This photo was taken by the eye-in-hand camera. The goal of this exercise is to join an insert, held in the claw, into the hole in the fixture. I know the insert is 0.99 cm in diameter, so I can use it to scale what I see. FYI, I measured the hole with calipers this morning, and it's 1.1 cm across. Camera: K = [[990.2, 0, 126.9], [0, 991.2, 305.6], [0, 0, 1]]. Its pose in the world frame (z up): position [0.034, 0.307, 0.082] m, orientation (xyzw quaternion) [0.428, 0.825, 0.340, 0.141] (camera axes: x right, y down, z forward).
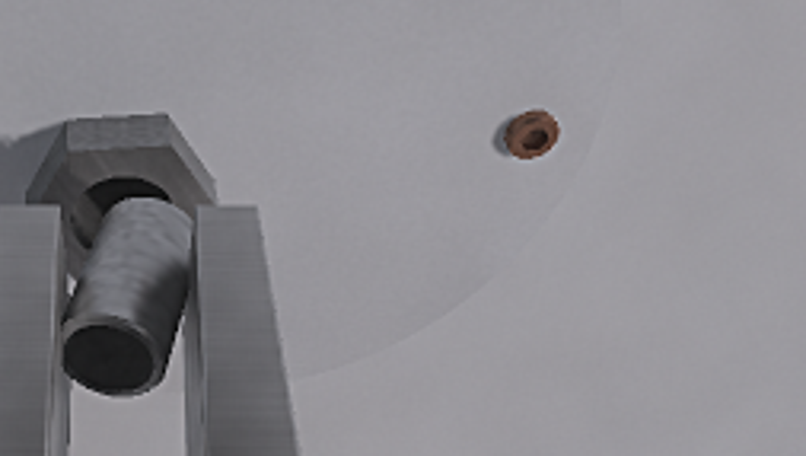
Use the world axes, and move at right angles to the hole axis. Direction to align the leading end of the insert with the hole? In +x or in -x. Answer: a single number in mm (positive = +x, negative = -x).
5
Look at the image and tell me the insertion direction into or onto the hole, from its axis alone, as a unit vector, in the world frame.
[0.00, 0.00, -1.00]
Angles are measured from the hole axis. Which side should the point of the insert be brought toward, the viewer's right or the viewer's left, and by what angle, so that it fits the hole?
The viewer's left, 17°
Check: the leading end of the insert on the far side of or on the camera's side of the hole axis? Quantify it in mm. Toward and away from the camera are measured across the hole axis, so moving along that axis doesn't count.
4 mm to the camera's side
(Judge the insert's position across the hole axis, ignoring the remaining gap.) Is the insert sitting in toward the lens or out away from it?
in
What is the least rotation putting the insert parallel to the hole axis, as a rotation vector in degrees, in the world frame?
[-13, -10, 0]
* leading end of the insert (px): (150, 239)
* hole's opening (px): (123, 219)
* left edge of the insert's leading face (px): (101, 235)
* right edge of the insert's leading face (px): (201, 243)
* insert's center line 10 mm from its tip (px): (126, 309)
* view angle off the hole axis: 38 degrees
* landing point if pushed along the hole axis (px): (144, 186)
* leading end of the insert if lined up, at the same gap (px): (127, 273)
